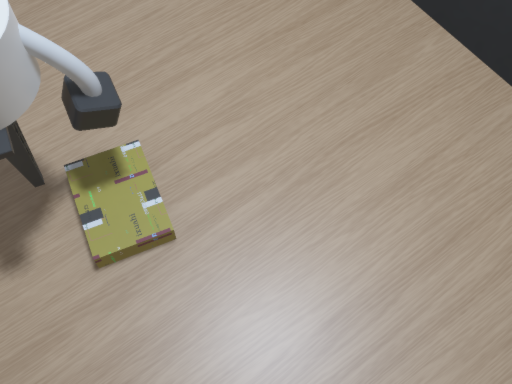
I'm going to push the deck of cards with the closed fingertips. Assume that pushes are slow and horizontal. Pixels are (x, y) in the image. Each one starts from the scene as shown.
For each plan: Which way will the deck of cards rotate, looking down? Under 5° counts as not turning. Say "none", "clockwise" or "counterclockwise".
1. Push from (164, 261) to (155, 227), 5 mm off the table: counterclockwise
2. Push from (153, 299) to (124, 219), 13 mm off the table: none
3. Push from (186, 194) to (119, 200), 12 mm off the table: none
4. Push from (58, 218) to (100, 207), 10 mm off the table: none
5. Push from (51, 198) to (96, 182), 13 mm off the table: clockwise
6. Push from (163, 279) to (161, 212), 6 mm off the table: counterclockwise
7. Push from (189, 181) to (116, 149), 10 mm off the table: counterclockwise
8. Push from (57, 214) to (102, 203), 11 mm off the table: none
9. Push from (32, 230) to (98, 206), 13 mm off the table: none
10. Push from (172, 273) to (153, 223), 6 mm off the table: counterclockwise
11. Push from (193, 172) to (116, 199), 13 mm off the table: none
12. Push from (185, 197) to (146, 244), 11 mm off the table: clockwise
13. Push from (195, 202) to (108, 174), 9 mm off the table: counterclockwise
